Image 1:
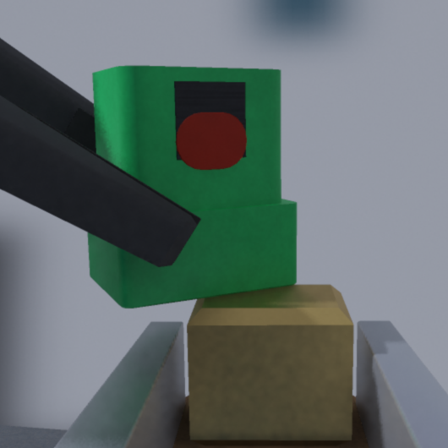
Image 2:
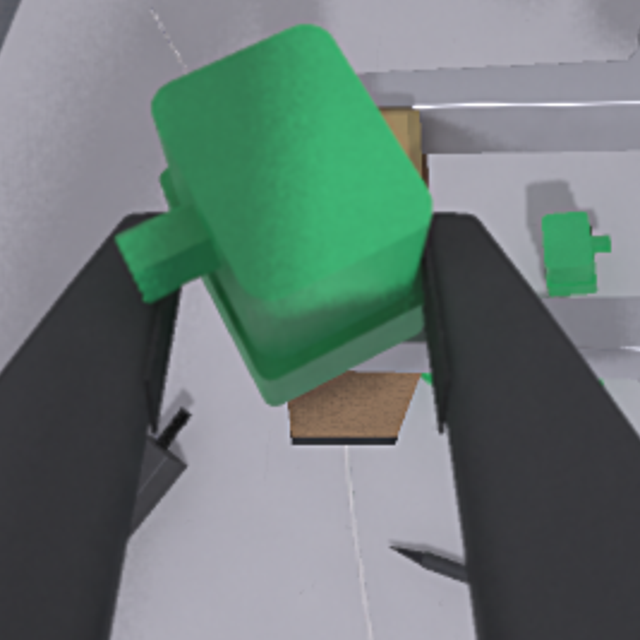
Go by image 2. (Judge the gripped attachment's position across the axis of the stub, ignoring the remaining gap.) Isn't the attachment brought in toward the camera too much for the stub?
Yes
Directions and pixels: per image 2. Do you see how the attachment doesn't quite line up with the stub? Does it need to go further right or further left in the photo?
It needs to go further right.
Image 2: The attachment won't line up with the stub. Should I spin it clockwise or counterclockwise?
Spin it 28° clockwise.
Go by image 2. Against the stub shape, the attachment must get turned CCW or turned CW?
CW
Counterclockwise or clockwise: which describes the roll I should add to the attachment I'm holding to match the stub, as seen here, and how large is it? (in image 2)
Clockwise, 28°.
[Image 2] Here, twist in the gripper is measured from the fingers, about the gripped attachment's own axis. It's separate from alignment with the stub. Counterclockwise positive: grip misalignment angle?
+28°
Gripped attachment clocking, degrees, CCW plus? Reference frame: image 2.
+28°
